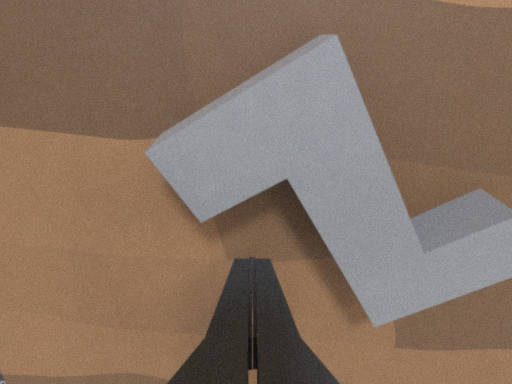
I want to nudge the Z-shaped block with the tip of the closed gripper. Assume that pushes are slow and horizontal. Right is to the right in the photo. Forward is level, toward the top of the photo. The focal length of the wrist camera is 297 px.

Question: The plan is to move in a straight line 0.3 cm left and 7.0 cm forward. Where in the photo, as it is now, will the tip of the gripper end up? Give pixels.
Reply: (239, 73)

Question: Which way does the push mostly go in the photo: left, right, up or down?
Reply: up

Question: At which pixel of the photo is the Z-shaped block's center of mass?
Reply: (351, 204)

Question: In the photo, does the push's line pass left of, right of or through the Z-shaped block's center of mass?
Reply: Left of it

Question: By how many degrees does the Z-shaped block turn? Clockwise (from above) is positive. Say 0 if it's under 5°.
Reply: 32

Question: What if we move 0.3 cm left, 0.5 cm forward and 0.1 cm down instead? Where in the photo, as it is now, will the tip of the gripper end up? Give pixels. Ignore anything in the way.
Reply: (243, 260)
